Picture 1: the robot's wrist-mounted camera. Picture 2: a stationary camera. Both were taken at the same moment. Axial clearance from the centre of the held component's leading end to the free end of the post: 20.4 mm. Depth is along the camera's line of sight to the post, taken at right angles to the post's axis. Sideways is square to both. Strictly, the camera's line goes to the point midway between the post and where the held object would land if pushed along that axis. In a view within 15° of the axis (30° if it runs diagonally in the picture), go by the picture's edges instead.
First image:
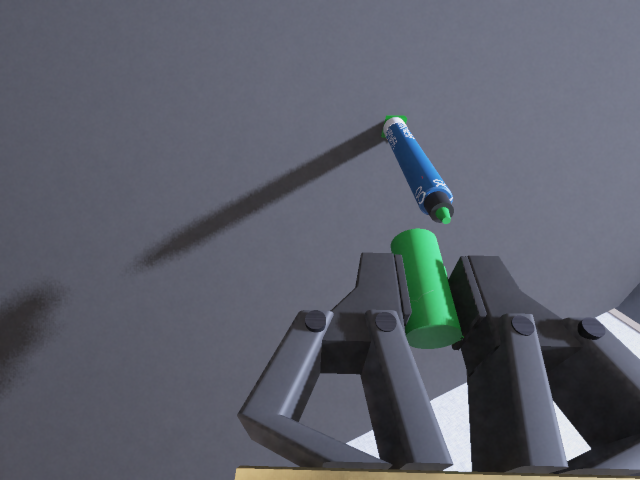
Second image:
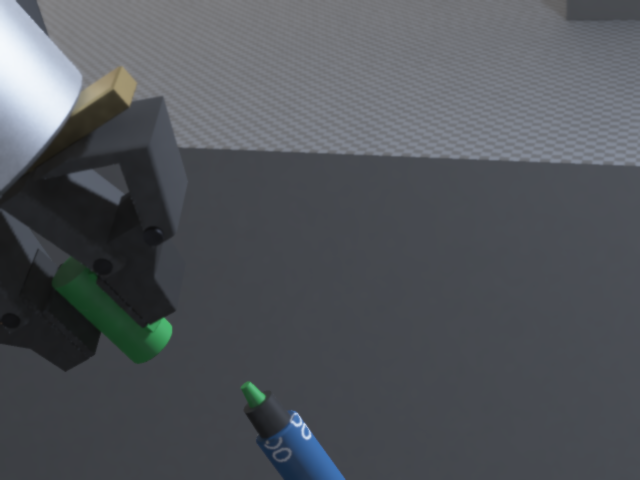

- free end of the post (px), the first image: [446, 220]
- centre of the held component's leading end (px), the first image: [413, 243]
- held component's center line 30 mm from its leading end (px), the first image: [432, 335]
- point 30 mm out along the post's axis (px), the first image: [477, 274]
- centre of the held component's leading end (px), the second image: [152, 343]
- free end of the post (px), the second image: [245, 384]
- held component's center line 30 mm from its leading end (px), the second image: [74, 268]
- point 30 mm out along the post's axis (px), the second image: [177, 293]
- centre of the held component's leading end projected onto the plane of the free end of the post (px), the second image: [197, 403]
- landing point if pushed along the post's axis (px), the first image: [400, 210]
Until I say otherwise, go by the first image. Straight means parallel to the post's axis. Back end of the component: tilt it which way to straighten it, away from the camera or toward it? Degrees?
Toward the camera, 12°
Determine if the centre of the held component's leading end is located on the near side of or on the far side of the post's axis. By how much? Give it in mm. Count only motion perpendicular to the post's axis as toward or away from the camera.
near side, 12.2 mm
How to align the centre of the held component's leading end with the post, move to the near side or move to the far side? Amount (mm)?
far side, 12.2 mm
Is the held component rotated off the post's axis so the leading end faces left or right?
right
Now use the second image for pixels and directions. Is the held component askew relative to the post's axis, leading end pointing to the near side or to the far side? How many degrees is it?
far side, 13°
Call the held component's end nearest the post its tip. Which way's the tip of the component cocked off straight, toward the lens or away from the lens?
Away
